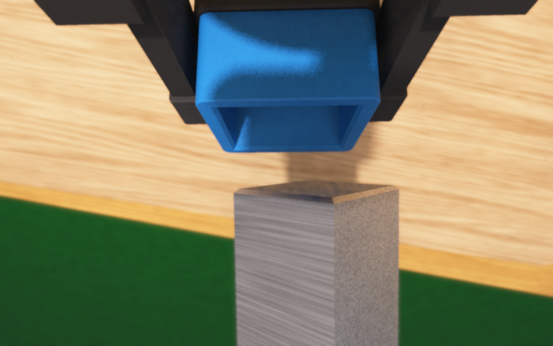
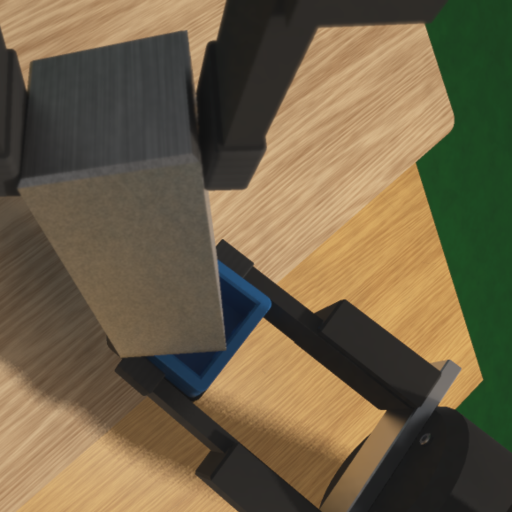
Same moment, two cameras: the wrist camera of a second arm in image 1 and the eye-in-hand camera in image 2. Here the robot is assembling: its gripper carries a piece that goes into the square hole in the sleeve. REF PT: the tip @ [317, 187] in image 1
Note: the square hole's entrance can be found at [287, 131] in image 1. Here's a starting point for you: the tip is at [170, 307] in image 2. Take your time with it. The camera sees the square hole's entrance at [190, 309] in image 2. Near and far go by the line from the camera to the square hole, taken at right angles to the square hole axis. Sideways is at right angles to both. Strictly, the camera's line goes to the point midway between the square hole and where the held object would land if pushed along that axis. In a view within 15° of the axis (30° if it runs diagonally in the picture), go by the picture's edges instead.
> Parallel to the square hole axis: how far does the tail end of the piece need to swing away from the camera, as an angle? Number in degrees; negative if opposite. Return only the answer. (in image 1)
-17

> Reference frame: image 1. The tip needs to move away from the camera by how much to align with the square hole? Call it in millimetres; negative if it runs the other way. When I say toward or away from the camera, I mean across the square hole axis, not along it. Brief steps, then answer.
Image 1: tip at [317, 187], square hole at [287, 131]
Image 2: tip at [170, 307], square hole at [190, 309]
Let g be the gap along the axis, d the offset away from image 1's camera, and s the offset to the right in image 1
s ≈ 8.4 mm
In image 1 it looks 16.4 mm out along the axis: 0.94 g + 0.33 d - 0.01 s = 16.4
In image 2 it looks -6.3 mm across the axis (right is positive): -0.99 d - 0.11 s = -6.3
Solving: g = 15.6 mm, d = 5.4 mm
Final answer: -5.4
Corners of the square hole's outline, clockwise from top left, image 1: [216, 108], [359, 106], [339, 148], [235, 149]
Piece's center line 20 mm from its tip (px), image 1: [317, 253]
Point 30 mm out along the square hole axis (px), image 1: [288, 235]
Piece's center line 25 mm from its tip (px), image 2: [159, 274]
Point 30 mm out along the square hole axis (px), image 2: [203, 286]
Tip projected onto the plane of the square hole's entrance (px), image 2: [166, 317]
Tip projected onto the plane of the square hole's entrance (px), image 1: [315, 136]
